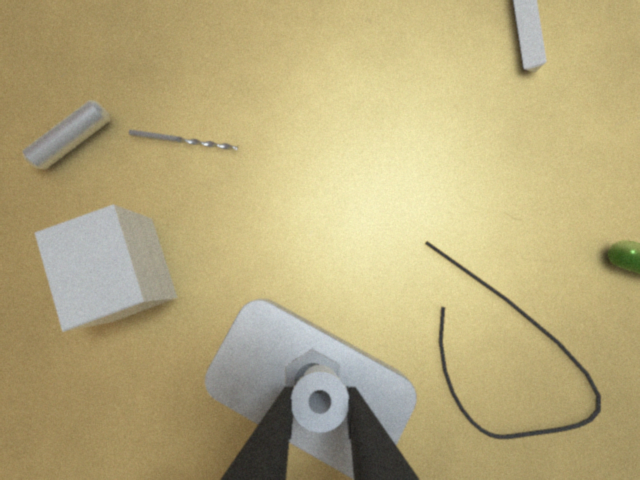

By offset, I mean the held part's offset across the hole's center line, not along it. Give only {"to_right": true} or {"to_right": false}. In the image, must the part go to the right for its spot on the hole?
{"to_right": false}
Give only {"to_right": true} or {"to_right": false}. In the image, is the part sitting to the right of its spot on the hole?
{"to_right": true}
